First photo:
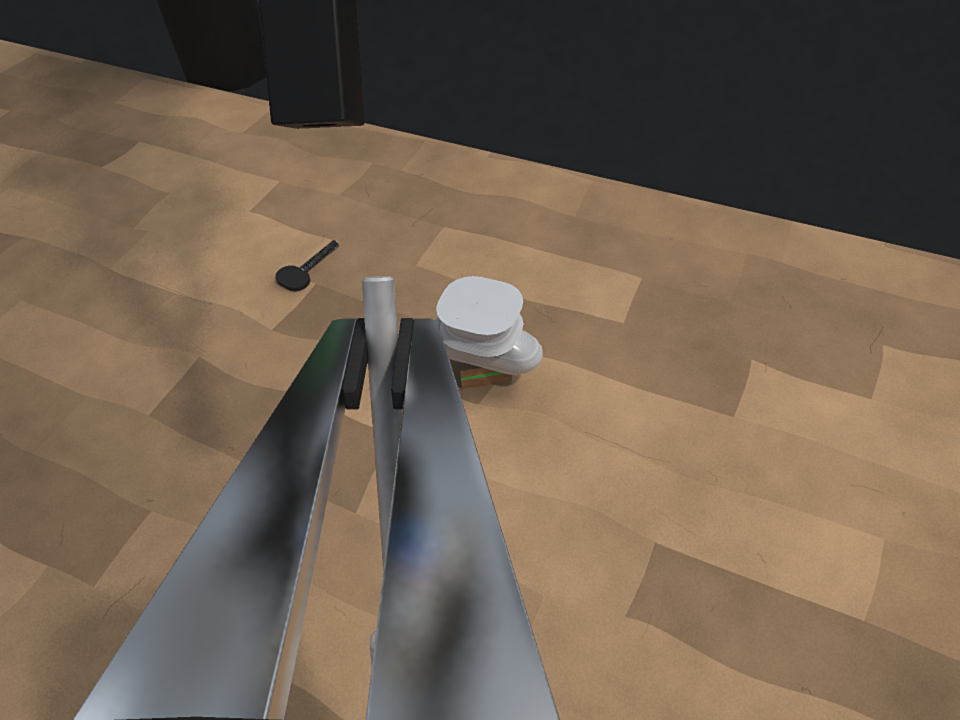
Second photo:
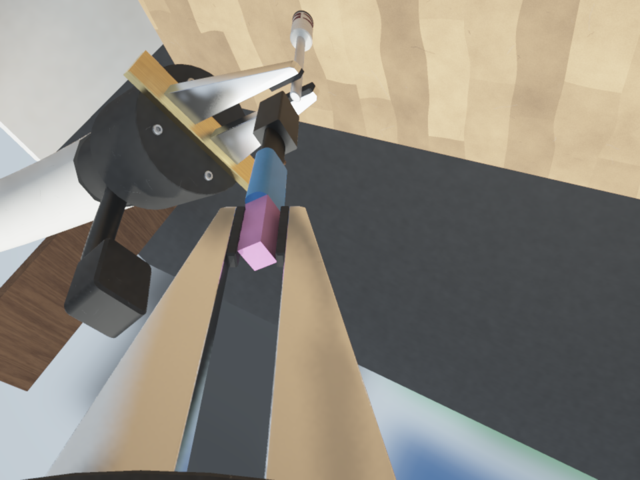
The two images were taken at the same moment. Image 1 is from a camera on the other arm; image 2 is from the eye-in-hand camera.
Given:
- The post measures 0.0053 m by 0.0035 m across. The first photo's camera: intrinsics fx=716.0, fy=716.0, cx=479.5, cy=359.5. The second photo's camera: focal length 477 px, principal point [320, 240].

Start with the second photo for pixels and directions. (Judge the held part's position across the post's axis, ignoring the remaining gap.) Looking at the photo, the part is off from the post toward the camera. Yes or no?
Yes
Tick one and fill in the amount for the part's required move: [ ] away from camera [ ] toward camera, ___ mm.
Away from camera, 5.2 mm
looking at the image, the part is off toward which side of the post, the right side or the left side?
the left side
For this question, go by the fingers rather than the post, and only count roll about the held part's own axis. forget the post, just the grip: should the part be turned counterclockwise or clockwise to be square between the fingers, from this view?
clockwise
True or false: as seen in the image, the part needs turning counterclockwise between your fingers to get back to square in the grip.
False
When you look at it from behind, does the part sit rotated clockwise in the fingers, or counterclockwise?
counterclockwise
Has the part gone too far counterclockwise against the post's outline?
No
